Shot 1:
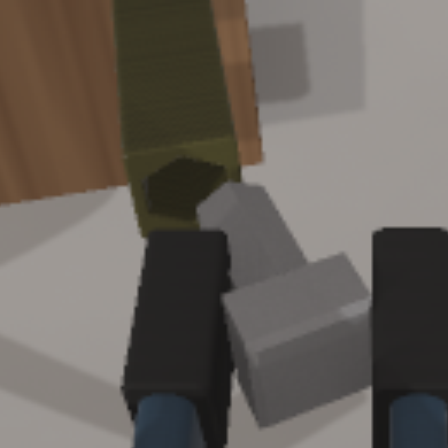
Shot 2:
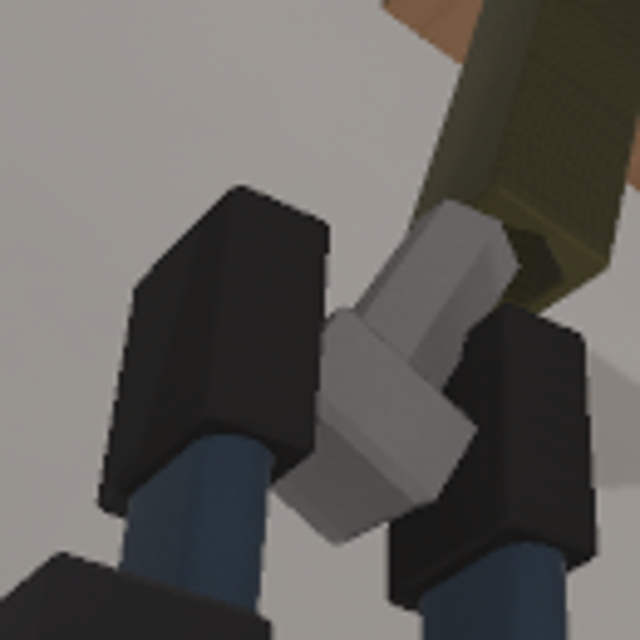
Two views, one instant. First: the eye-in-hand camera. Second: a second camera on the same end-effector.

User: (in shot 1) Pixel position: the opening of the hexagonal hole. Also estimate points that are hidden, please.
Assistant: [187, 191]

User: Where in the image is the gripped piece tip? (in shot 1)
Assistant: [231, 209]

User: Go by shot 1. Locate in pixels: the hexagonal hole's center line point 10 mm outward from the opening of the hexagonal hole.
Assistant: [194, 244]

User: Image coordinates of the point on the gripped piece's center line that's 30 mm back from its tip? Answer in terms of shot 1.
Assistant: [313, 361]

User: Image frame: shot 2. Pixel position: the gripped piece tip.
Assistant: [469, 240]

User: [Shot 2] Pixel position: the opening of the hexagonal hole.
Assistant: [501, 264]

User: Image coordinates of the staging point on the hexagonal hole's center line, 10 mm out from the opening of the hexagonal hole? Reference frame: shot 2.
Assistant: [480, 340]

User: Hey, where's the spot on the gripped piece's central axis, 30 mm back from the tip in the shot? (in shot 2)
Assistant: [320, 459]

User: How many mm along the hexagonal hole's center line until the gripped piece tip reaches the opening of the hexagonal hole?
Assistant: 2 mm

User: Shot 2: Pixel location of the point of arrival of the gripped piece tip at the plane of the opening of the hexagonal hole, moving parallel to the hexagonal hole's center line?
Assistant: [474, 224]

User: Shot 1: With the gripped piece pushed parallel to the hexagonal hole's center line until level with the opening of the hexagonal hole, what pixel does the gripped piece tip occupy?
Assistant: [229, 198]

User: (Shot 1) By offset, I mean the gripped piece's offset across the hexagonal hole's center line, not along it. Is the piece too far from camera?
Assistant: Yes

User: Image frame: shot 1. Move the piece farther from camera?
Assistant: No

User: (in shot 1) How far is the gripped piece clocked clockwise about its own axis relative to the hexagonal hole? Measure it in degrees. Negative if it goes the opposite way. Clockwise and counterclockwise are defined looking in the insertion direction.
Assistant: 0

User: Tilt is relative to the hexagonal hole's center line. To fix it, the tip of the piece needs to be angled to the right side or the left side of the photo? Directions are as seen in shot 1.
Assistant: It needs to be angled to the right side.

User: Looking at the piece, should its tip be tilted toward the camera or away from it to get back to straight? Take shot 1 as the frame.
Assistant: toward

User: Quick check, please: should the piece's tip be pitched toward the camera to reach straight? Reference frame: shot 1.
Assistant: Yes
